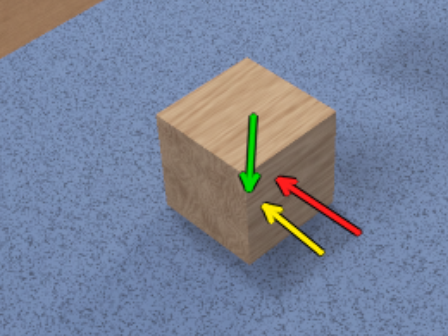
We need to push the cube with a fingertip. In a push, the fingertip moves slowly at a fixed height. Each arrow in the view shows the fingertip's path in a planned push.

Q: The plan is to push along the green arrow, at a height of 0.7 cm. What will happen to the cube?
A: It slides along with almost no turn.
